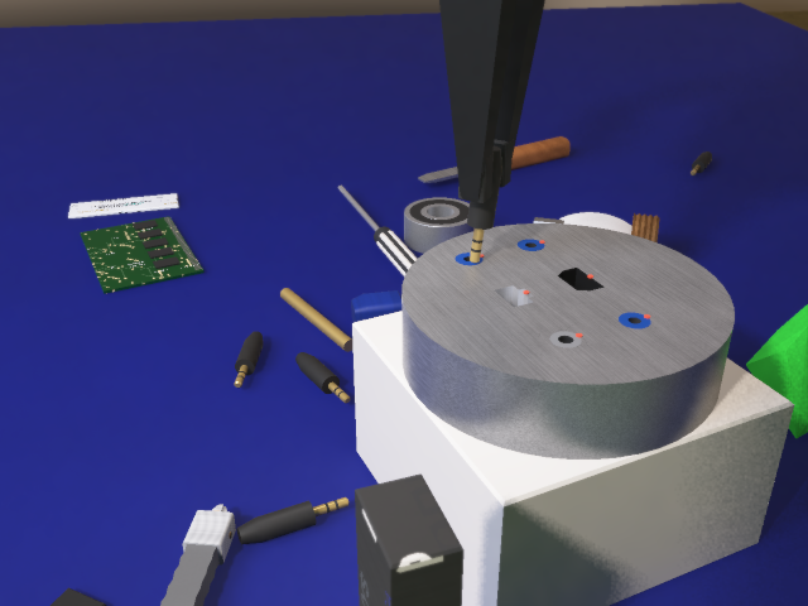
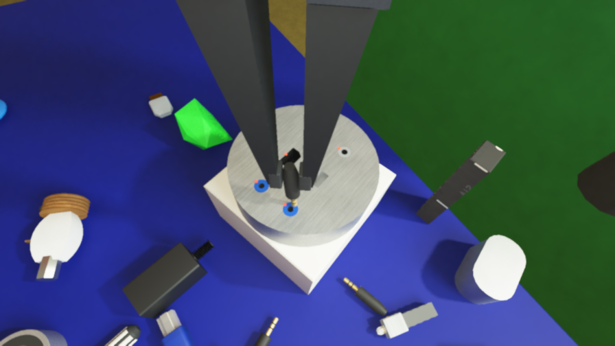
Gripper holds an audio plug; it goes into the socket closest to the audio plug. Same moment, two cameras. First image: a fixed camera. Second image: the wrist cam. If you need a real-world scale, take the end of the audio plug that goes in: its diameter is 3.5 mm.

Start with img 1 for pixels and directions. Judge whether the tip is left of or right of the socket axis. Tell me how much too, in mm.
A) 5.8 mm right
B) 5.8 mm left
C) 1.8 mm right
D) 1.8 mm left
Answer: C
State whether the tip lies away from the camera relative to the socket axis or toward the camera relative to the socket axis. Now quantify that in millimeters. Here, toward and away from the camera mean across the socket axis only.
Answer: Toward, 3.1 mm
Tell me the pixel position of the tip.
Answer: (474, 261)
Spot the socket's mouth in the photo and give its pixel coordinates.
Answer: (469, 259)
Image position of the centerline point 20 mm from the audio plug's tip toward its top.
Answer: (482, 207)
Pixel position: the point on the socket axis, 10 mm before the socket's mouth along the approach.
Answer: (470, 233)
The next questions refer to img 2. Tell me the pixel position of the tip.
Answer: (294, 204)
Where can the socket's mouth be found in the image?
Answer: (290, 209)
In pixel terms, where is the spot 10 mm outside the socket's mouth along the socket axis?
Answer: (290, 202)
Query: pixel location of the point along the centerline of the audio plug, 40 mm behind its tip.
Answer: (289, 167)
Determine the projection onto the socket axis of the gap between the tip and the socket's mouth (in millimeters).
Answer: 0.7 mm
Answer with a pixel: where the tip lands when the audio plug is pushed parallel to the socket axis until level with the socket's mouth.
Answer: (294, 205)
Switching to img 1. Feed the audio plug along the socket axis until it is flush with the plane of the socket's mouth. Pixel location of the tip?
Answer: (474, 263)
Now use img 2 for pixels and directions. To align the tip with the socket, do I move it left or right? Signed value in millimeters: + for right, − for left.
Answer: -2.3
